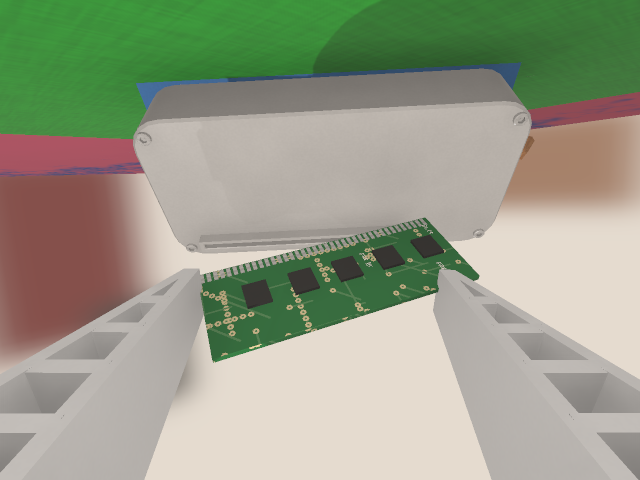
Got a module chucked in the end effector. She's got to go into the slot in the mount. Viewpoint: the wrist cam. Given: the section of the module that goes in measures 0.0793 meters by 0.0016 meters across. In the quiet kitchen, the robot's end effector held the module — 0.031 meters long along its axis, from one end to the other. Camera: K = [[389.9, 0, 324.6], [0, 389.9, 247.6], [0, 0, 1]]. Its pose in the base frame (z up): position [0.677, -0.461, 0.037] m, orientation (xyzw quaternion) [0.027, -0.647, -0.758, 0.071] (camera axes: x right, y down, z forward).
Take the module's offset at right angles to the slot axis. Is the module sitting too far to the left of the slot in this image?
No
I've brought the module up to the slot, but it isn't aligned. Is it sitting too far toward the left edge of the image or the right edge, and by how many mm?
The right edge, 5 mm
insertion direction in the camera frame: [-0.03, -0.74, 0.67]
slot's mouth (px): [305, 241]
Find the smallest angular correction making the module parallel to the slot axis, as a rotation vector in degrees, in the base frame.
[-7, 11, 15]
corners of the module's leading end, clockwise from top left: [202, 273], [420, 218], [419, 221], [203, 277]
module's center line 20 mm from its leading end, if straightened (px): [321, 295]
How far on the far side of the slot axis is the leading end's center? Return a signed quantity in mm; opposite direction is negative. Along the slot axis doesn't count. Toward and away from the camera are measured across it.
-18
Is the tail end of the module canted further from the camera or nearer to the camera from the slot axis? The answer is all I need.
nearer
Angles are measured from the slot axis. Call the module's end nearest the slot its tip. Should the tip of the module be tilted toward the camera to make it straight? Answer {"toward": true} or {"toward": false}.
{"toward": true}
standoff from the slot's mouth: 19 mm
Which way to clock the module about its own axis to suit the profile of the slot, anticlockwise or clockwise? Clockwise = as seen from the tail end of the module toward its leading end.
anticlockwise
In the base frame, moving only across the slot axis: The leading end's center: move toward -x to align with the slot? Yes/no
no
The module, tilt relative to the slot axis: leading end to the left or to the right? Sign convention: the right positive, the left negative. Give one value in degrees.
-19
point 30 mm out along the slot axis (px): [305, 305]
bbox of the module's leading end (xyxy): [202, 218, 420, 277]
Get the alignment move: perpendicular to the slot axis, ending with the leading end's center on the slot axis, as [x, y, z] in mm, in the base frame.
[4.5, 12.0, 13.9]
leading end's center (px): [319, 245]
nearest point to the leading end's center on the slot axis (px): [305, 279]
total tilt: 20°
